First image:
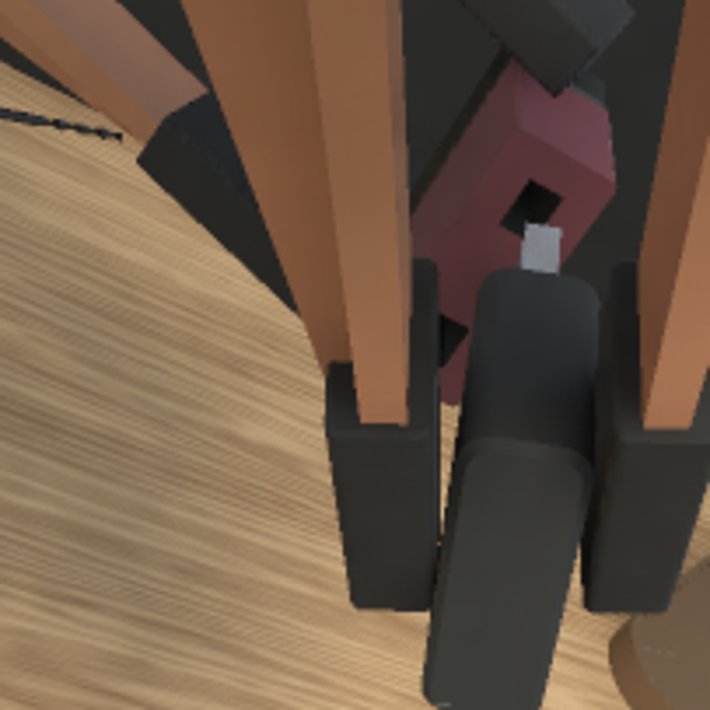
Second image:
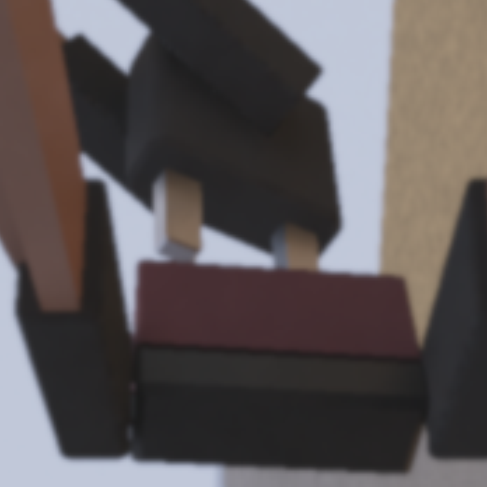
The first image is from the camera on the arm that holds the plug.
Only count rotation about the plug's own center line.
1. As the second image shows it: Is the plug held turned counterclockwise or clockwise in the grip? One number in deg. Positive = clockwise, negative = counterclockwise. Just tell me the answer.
-7
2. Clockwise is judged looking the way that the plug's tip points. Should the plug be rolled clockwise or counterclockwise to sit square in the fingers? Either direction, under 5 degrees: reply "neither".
counterclockwise
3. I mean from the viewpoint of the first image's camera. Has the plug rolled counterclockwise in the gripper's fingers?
no
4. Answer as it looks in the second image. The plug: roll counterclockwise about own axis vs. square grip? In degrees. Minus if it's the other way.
+7
